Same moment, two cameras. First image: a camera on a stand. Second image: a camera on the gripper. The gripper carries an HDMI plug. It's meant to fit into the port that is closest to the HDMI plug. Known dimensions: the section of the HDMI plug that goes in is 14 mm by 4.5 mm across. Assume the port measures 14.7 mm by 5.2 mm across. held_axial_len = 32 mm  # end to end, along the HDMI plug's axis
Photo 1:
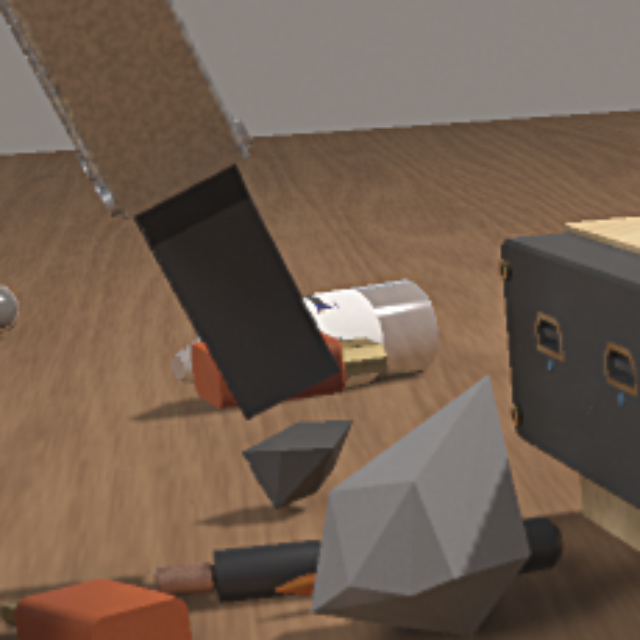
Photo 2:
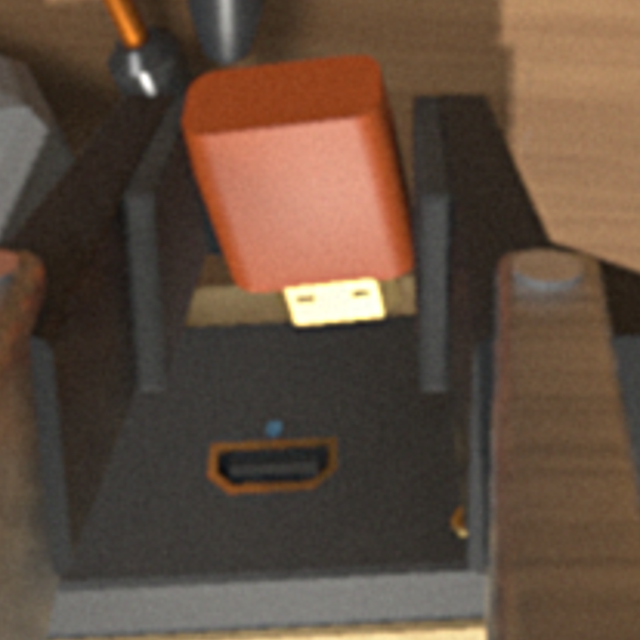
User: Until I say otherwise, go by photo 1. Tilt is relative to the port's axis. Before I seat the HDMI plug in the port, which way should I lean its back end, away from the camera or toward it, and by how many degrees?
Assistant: Away from the camera, by 5.1 degrees.
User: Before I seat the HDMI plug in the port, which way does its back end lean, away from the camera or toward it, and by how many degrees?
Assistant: Toward the camera, by 5.1 degrees.
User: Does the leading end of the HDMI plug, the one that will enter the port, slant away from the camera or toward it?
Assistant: away
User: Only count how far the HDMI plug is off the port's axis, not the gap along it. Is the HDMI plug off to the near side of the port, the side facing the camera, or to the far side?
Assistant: far
